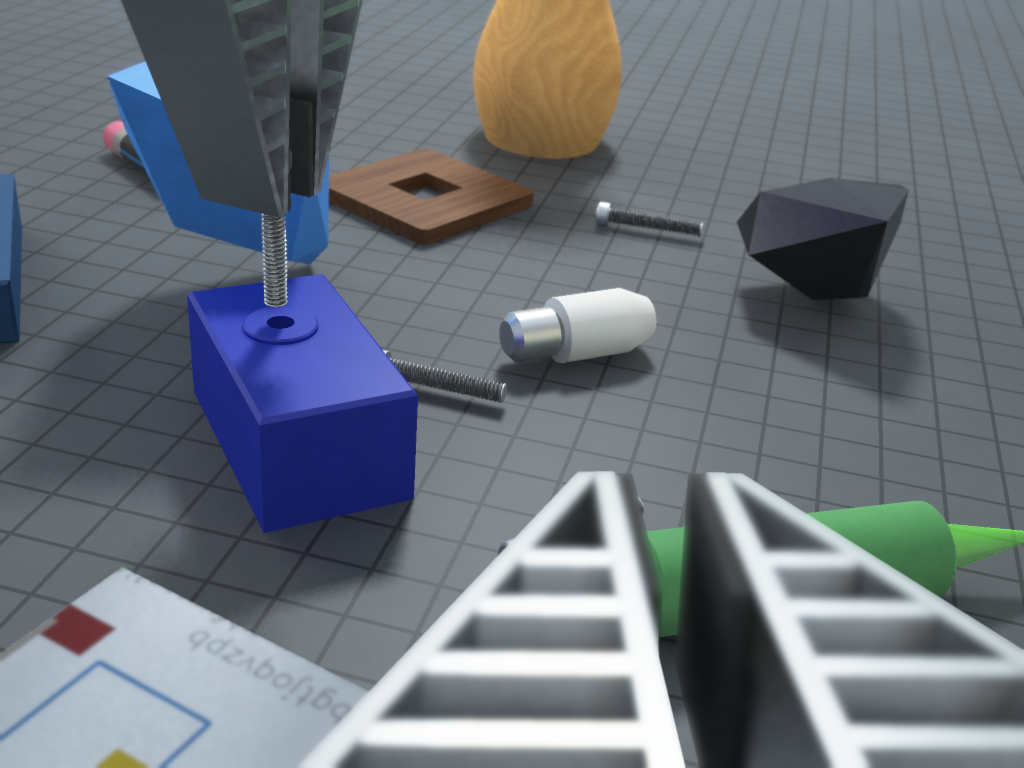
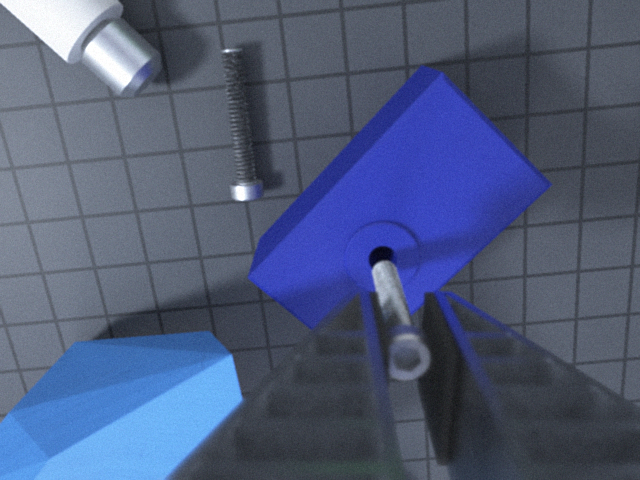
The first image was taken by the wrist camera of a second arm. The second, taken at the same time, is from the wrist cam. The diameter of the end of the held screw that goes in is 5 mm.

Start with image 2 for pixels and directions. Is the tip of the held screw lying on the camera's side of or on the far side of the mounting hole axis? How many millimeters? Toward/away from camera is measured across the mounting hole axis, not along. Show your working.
Image 2: tip at (384, 271), mounting hole at (382, 259)
Image 1: tip at (275, 302), mounting hole at (280, 322)
Let g be the gap along the axis, d the offset away from image 2's camera, and s the offset to the right in image 2
s ≈ -0.2 mm
In image 2 it looks 2.5 mm out along the axis: 0.37 g + 0.93 d = 2.5
In image 1 it looks 4.1 mm out along the axis: 0.88 g + 0.13 d - 0.45 s = 4.1
Solving: g = 4.4 mm, d = 0.9 mm
=> 0.9 mm to the far side

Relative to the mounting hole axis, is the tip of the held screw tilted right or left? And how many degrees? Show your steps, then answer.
Tip at (384, 271)
30 mm back along its center line: (403, 346)
If it were straight, that would be at (403, 346)
The difference has a component of 0.0 px left
At about 6.56 px/mm, that's 0.0 / 6.56 = 0.0 mm
Its tail end leans asin(0.0 / 30) = 0° that way
=> 0°
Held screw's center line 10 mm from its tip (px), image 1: (274, 259)
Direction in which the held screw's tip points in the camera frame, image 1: [-0.08, 0.86, 0.51]
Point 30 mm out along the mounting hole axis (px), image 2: (400, 326)
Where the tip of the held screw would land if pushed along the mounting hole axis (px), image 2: (382, 263)
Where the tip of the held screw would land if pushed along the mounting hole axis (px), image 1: (276, 321)
